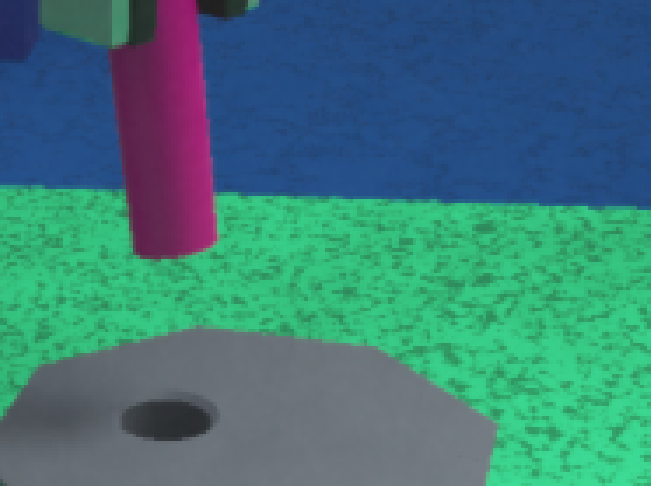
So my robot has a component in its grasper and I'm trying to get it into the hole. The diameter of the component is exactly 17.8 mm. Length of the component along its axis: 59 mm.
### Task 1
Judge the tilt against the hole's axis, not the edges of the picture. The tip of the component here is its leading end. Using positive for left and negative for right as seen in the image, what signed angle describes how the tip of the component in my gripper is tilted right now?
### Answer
-9°

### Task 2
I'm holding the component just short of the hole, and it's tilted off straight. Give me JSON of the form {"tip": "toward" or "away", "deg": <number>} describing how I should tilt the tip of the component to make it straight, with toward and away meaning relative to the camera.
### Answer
{"tip": "away", "deg": 6}

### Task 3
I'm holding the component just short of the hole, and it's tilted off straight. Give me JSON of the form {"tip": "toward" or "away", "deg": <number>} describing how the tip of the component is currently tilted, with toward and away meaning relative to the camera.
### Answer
{"tip": "toward", "deg": 6}
